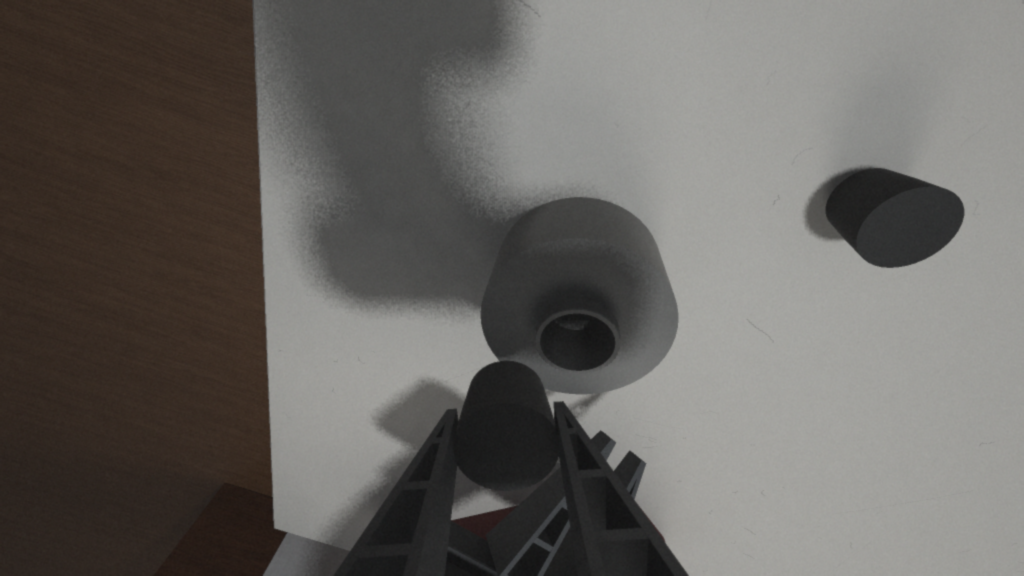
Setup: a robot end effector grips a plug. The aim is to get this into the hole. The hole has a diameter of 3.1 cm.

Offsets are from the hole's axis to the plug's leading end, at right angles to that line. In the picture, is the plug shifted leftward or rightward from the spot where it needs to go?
It's shifted leftward.

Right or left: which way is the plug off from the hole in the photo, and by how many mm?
Left, 25.2 mm

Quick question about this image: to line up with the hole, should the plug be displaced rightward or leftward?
It should be displaced rightward.

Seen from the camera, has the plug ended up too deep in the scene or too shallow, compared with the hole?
Too deep

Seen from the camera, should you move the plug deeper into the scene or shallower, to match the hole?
Shallower

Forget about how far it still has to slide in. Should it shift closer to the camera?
Yes

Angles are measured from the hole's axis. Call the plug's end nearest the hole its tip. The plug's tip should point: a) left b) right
b

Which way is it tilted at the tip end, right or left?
left

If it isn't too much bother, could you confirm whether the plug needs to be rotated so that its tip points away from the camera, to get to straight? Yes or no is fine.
No

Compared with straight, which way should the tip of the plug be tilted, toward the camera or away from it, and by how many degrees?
Toward the camera, 15°

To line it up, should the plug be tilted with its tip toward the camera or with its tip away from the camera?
Tilt it 15° with its tip toward the camera.
